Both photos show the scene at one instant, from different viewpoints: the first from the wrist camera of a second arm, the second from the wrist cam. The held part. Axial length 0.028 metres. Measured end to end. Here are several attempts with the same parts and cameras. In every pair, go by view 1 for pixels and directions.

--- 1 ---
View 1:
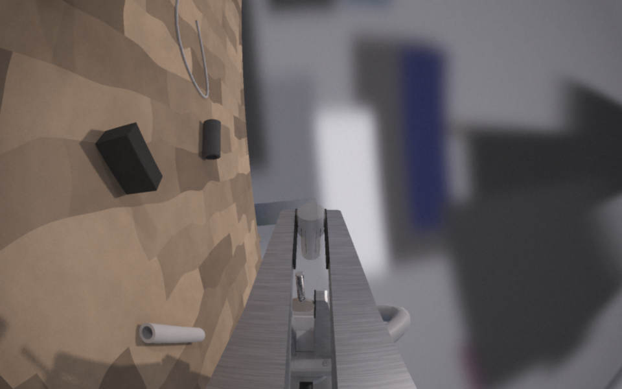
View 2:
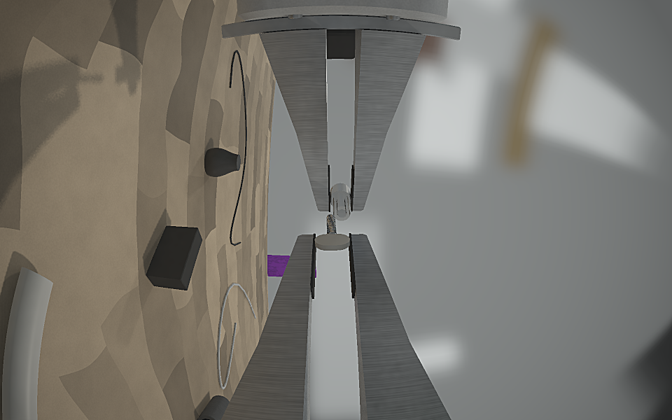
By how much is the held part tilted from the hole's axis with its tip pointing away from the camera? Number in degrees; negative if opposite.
8

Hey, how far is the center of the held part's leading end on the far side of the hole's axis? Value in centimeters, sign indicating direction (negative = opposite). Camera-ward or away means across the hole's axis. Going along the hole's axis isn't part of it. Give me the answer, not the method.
-0.36

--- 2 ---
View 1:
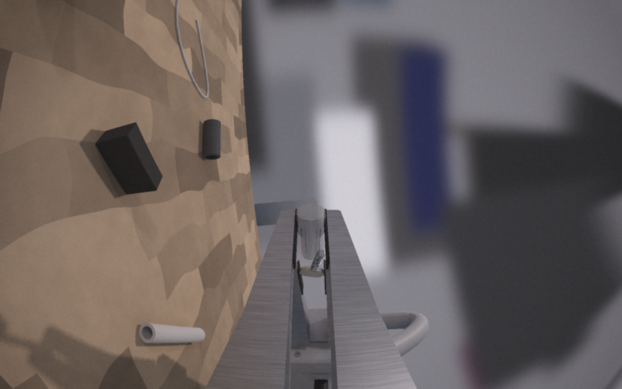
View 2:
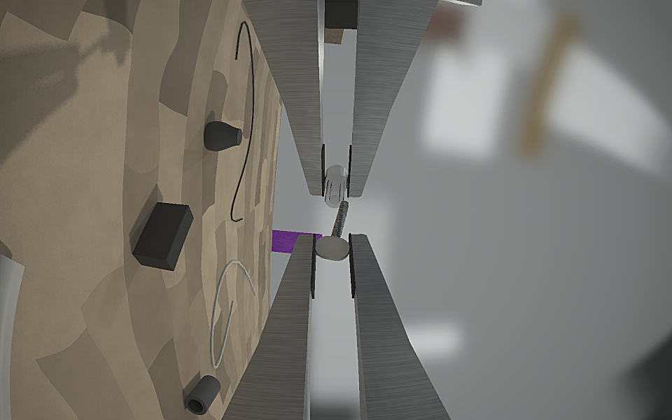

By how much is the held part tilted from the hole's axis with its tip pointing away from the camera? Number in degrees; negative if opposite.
-17

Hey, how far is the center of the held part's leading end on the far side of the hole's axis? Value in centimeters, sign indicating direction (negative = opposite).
0.11

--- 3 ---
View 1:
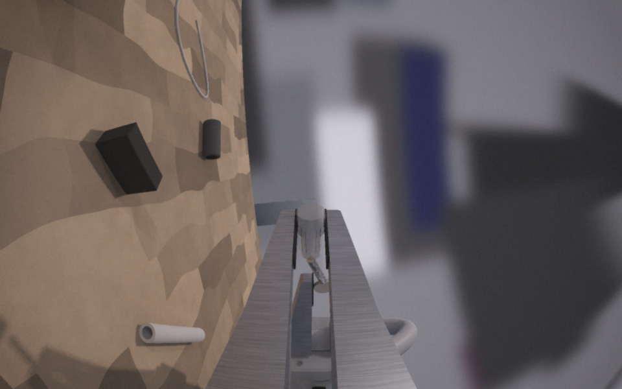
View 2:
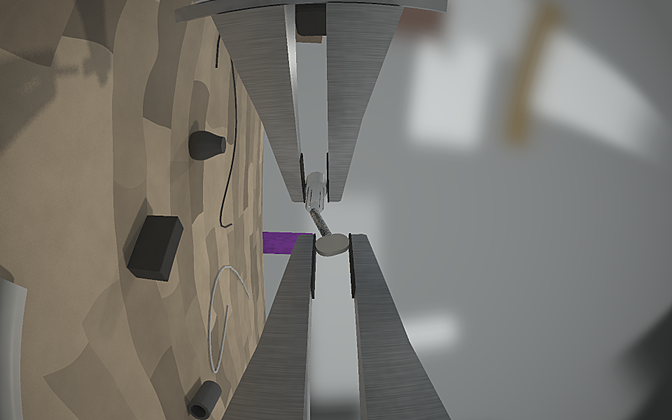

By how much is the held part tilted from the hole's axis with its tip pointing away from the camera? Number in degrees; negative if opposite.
-1

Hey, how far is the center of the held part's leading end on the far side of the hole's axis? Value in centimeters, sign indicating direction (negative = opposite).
-0.02

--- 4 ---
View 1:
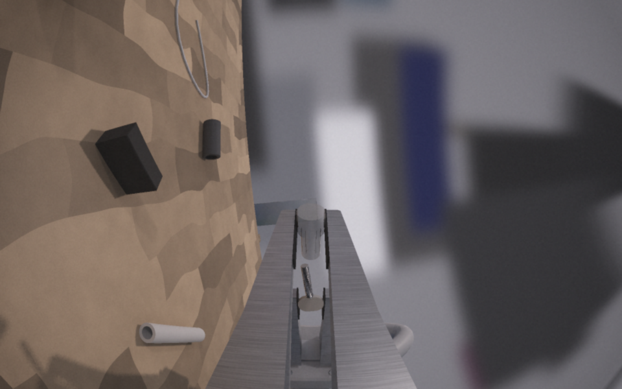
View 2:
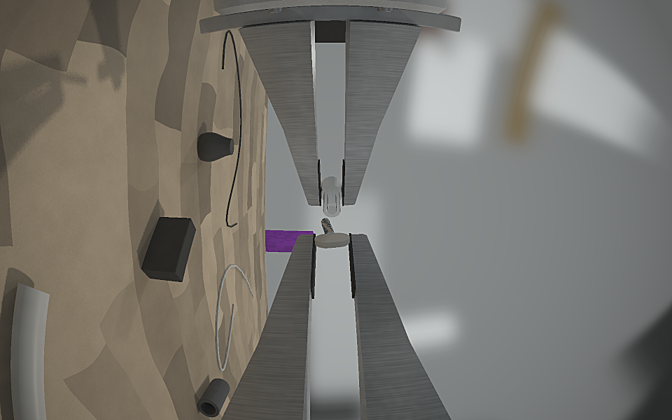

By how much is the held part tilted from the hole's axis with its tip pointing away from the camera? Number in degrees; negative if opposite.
20

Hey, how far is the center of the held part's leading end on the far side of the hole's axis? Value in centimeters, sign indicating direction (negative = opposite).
0.02
